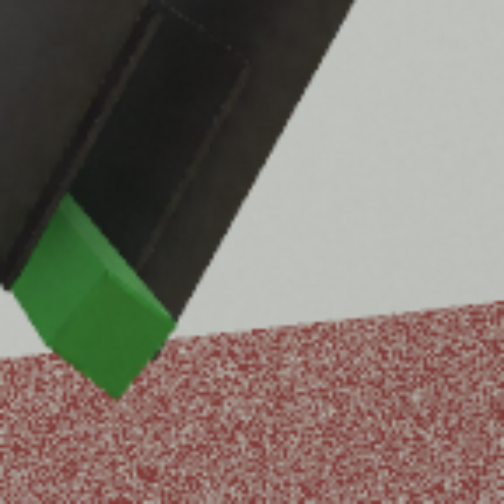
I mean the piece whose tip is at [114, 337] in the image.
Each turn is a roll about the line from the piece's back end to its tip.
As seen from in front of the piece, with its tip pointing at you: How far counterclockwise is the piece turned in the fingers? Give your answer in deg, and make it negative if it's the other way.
-11
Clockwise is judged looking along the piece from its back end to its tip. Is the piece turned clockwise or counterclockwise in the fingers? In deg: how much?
11° counterclockwise
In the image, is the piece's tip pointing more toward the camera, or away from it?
Toward
